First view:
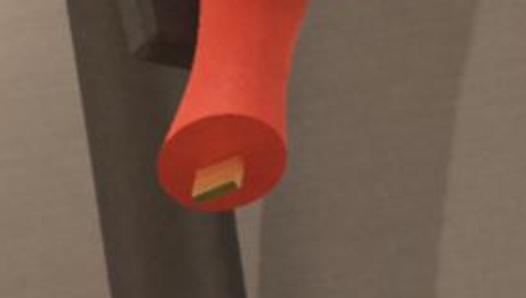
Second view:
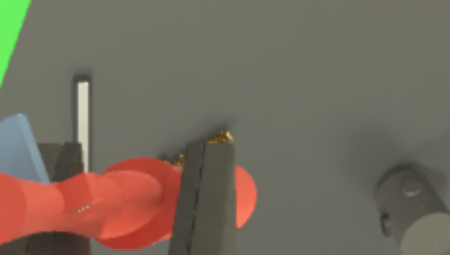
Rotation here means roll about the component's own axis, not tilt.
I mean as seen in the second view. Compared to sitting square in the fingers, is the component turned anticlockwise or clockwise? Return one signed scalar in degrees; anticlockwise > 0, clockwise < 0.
23
